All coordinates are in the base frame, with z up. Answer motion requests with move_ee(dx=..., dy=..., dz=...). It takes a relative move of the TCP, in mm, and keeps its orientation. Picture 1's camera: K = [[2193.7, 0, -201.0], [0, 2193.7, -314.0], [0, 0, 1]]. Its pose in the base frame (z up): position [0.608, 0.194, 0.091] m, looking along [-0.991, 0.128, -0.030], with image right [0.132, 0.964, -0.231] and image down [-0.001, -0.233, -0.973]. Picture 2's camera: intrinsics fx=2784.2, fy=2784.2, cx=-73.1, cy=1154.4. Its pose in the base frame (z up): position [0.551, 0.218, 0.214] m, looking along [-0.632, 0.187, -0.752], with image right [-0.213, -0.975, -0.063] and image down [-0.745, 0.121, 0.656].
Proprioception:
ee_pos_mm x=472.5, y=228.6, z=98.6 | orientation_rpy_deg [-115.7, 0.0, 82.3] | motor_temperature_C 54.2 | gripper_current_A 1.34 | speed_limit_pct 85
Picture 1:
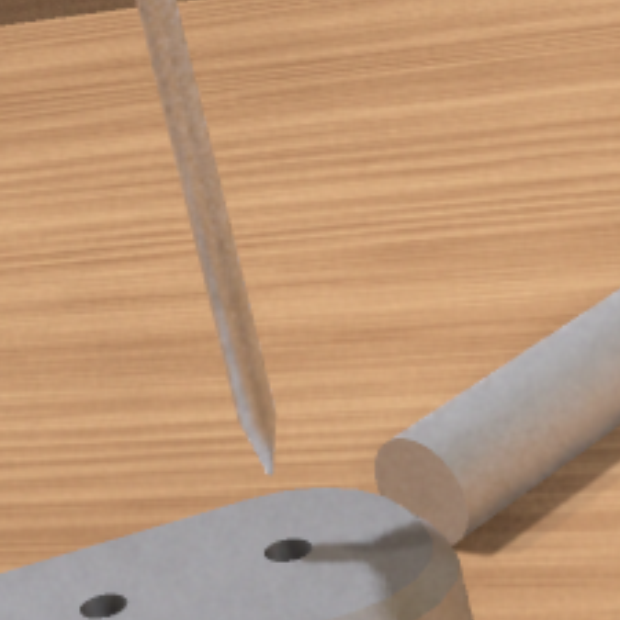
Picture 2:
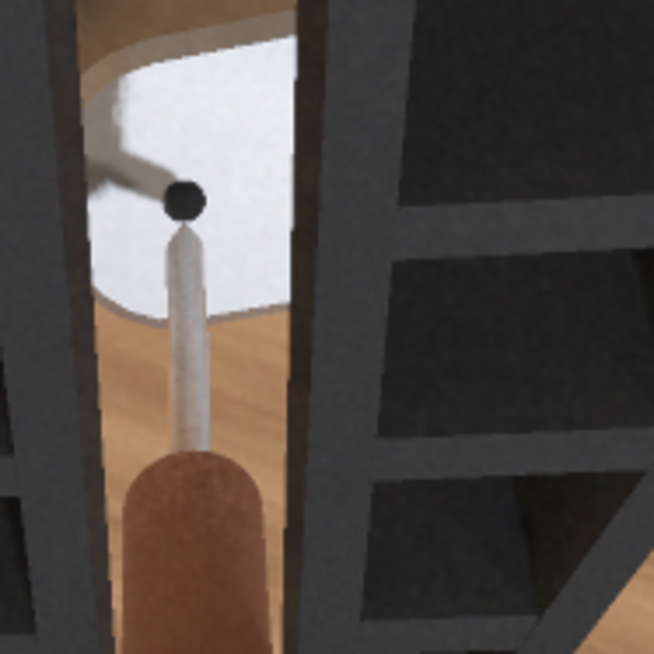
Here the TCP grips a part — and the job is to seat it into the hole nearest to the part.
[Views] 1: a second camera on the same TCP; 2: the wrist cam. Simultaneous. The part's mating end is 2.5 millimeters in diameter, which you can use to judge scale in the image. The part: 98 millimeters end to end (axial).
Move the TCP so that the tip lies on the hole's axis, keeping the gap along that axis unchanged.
move_ee(dx=-0.4, dy=0.1, dz=0.0)
